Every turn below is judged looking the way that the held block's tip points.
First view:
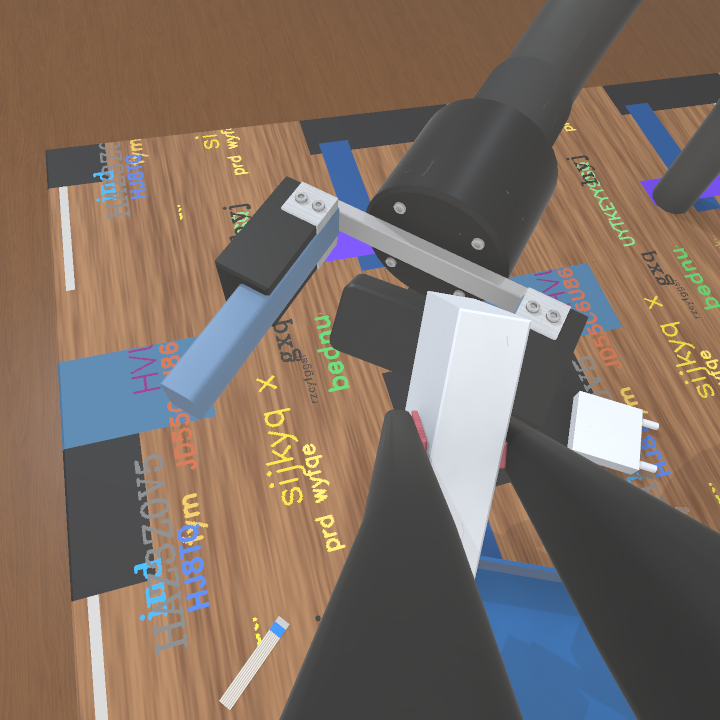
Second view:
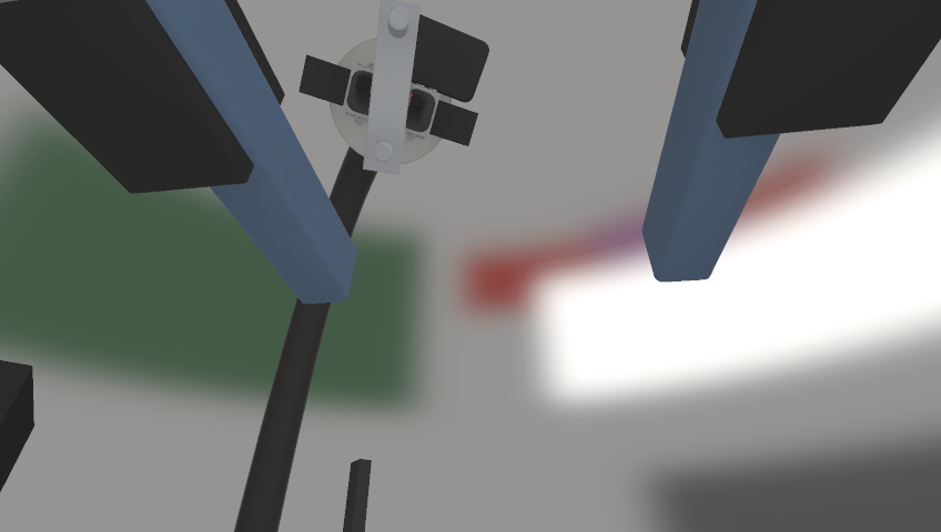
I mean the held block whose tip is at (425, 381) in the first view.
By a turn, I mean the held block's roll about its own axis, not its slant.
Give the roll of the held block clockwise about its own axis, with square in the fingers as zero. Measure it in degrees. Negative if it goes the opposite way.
7.7
